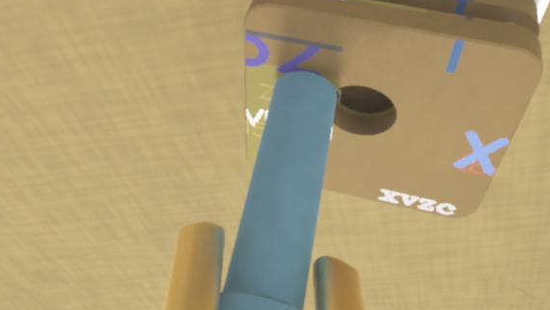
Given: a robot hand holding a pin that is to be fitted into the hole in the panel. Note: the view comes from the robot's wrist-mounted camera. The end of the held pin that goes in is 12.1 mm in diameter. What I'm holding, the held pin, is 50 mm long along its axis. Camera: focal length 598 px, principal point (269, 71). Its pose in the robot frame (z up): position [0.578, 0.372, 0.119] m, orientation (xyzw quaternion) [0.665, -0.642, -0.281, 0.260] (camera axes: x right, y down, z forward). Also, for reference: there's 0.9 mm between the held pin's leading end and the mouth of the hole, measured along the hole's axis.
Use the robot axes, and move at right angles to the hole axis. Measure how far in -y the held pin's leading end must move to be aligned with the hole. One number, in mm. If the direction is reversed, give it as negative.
11
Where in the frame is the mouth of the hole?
(360, 111)
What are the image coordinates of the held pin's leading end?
(305, 89)
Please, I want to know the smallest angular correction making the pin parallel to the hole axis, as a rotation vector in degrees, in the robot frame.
[-3, 3, -1]
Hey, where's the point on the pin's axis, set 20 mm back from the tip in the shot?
(287, 178)
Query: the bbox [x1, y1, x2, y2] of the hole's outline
[324, 85, 396, 135]
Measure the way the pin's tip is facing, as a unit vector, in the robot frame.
[0.06, -0.15, -0.99]
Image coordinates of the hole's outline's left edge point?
(324, 102)
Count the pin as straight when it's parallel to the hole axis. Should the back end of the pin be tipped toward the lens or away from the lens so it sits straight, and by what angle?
Toward the lens, 3°
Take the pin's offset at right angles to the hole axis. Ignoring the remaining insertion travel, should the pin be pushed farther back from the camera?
Yes.
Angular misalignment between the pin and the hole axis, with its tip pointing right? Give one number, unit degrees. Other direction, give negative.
-4
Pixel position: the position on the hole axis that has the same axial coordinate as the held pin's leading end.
(359, 114)
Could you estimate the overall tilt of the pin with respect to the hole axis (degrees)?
5
